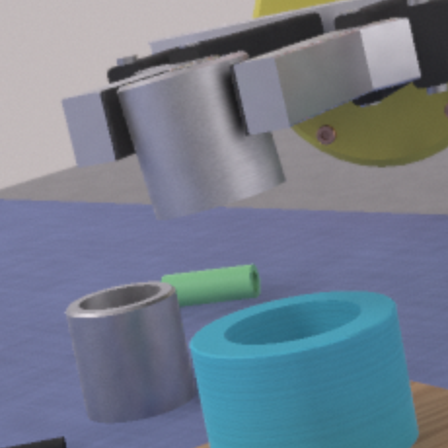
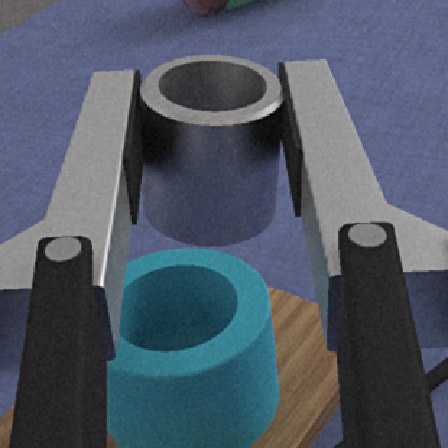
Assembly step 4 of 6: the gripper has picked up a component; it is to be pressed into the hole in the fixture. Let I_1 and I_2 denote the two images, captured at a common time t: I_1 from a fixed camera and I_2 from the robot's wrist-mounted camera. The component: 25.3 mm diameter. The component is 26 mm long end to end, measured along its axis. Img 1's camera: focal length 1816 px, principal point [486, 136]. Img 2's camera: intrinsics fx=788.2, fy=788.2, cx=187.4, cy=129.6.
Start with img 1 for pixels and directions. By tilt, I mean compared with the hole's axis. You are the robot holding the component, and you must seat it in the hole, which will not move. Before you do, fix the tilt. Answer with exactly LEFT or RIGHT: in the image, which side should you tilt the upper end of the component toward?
RIGHT

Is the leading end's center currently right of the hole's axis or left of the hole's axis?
Left

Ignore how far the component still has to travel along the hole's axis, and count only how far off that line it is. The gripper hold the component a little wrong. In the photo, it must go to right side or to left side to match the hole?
Right side

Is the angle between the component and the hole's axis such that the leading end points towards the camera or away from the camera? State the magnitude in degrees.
5.6 degrees towards

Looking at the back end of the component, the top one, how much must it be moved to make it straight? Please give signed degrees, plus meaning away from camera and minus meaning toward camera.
-5.6°

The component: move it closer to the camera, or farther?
Closer
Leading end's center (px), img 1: [221, 199]
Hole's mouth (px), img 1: [293, 321]
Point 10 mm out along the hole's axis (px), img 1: [283, 271]
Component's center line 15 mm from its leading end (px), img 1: [198, 123]
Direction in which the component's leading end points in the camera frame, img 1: [0.28, 0.96, 0.09]
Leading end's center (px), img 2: [209, 204]
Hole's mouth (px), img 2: [174, 305]
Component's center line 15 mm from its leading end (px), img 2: [211, 137]
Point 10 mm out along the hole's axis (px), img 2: [168, 267]
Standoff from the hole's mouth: 24.8 mm
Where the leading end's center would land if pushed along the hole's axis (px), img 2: [223, 303]
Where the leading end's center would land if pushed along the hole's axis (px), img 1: [245, 324]

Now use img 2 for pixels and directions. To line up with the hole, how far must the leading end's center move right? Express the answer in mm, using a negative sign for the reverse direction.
-9.9

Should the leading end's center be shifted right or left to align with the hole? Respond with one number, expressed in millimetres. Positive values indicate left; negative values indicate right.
9.9
